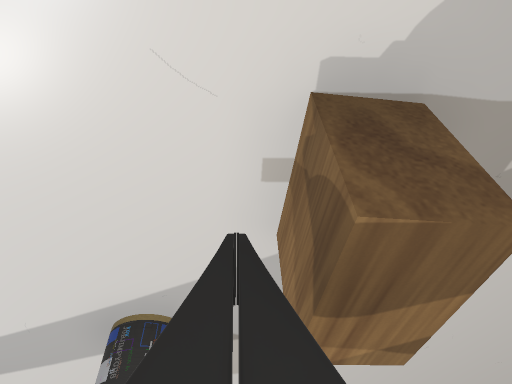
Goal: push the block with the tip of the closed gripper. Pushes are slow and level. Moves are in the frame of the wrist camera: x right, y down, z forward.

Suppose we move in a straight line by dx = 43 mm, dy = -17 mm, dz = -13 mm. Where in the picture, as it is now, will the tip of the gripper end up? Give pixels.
[357, 193]

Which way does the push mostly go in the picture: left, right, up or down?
right

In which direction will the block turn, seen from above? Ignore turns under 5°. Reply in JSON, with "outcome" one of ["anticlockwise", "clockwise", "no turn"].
{"outcome": "clockwise"}

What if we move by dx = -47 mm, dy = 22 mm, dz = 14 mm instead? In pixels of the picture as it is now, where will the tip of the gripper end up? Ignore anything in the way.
[128, 284]

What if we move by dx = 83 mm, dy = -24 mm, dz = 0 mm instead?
[451, 176]
